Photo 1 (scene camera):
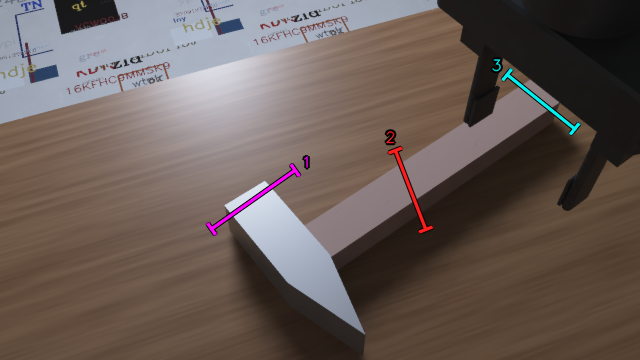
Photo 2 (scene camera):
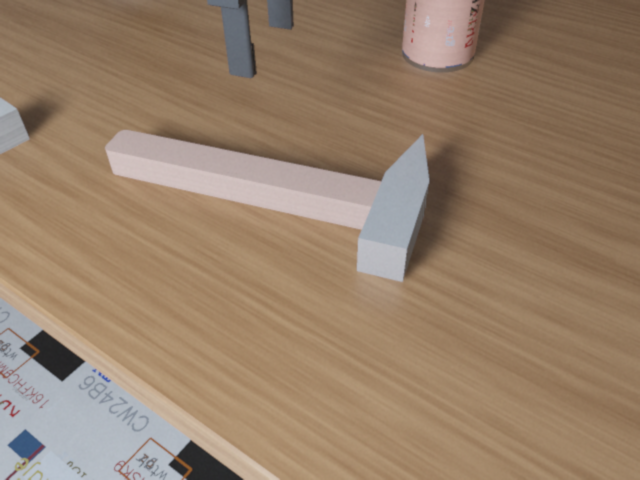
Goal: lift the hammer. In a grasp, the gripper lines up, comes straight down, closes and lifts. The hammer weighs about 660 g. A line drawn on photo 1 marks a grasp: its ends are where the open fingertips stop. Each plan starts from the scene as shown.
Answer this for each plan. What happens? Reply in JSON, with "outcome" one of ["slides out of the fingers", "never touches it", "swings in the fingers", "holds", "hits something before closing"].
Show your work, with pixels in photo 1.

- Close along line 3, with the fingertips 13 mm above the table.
Open fingertips: [507, 74] and [574, 128]
Way in: clear.
The fingers overlap it by 9 mm from their tips.
Width at the pads: 25 mm
Once gripped, the pads press on it head-on.
Weight: about 660 g
Center of mass: [307, 248], 196 mm horizontally from the middle of where it's gripped
That's more twist than the pads can resist.
Answer: {"outcome": "swings in the fingers"}

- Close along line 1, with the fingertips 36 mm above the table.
Open fingertips: [211, 228] and [295, 170]
Way in: clear.
Between the pads: nothing. They close 7 mm short of it.
Answer: {"outcome": "never touches it"}
